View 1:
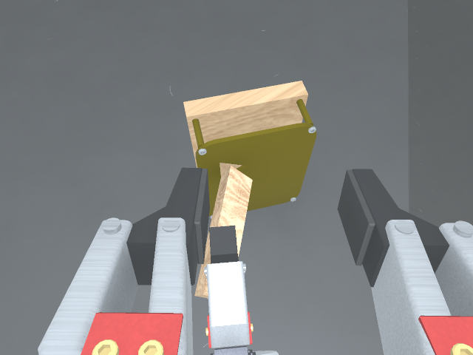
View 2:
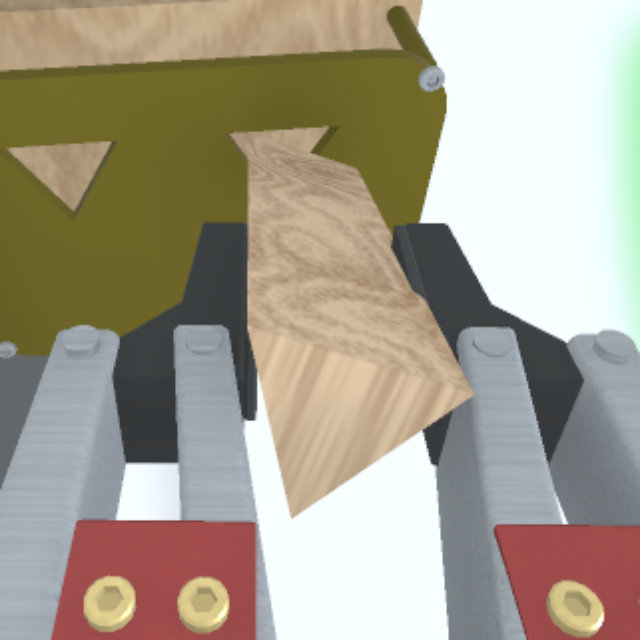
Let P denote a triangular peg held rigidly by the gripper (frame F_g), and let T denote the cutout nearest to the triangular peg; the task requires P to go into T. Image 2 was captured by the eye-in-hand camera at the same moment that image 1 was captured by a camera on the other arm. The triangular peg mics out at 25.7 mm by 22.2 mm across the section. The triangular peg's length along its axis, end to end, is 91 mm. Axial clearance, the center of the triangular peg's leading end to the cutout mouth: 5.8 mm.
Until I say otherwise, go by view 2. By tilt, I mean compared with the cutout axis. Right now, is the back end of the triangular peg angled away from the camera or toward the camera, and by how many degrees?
Toward the camera, 25 degrees
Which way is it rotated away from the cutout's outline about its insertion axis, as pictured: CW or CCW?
CW
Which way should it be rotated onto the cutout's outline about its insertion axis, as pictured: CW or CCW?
CCW
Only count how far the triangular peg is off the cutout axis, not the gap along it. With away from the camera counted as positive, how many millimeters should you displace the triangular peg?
-2.8 mm
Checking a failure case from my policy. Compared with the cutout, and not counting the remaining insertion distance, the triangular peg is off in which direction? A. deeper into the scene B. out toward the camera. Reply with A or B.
A
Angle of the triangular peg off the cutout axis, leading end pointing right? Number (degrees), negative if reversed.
1
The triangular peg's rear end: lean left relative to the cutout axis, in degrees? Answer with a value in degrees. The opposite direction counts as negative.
1
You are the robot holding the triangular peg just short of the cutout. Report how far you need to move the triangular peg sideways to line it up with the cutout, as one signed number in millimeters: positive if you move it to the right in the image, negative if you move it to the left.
-1.1 mm
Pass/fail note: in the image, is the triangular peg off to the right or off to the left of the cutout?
Off to the right
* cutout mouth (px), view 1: (230, 170)
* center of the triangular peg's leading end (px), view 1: (234, 174)
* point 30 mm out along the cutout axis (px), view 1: (238, 203)
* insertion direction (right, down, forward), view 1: [-0.23, -0.84, 0.50]
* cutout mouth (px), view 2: (281, 156)
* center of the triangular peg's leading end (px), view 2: (291, 180)
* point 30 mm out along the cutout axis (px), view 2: (303, 249)
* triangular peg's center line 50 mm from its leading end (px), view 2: (308, 267)
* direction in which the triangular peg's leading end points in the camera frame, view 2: [0.01, -0.37, 0.93]
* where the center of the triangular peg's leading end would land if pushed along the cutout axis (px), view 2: (287, 164)
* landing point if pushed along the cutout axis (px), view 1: (233, 168)
